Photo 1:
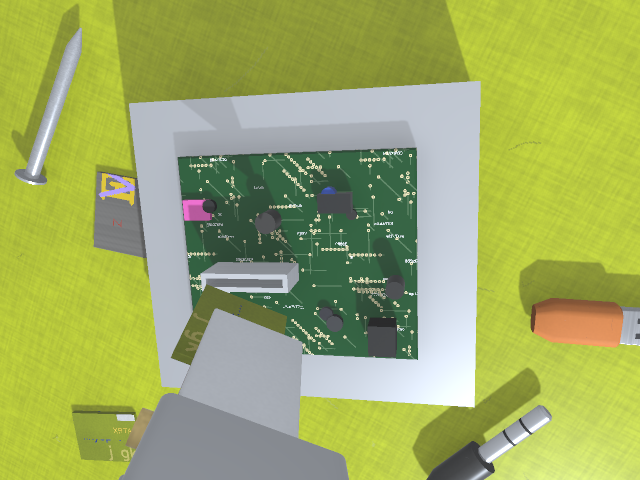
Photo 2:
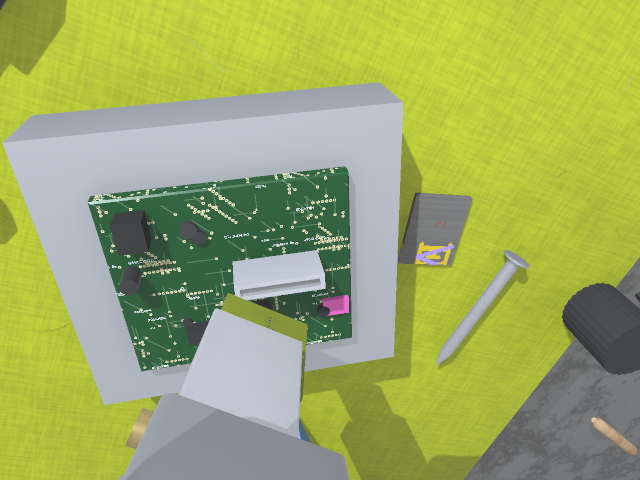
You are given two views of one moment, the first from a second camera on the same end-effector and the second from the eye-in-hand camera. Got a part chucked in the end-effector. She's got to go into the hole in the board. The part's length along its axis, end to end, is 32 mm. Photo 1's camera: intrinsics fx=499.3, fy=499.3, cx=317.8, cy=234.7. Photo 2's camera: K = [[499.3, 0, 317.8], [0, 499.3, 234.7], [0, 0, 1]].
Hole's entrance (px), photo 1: (243, 283)
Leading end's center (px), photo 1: (246, 303)
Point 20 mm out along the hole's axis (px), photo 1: (217, 305)
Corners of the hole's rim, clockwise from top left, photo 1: (205, 278), (282, 279), (282, 288), (206, 286)
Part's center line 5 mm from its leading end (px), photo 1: (243, 312)
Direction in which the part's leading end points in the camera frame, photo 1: [0.01, -0.36, 0.93]
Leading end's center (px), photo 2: (266, 311)
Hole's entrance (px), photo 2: (280, 287)
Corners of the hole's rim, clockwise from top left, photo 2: (239, 290), (320, 278), (320, 285), (240, 297)
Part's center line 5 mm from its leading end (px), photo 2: (264, 320)
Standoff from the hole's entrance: 12.6 mm
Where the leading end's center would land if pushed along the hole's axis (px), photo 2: (263, 285)
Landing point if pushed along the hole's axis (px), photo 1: (260, 289)
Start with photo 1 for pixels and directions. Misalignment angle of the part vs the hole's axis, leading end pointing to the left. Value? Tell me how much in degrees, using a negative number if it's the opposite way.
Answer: 11
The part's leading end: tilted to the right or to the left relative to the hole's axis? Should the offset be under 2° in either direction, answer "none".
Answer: Left
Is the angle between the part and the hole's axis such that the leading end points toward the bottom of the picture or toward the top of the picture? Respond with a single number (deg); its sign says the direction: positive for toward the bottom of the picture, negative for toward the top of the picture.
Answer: -9
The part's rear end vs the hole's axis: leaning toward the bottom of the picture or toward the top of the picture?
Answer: Down
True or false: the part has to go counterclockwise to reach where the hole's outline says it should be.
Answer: True.
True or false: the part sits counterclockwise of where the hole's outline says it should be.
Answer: False.
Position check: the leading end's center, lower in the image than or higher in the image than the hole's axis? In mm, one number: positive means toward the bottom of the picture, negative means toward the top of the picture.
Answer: 1.6
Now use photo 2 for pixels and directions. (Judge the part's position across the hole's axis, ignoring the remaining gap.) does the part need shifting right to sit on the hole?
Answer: yes
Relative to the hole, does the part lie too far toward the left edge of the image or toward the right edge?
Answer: It lies too far toward the left edge.
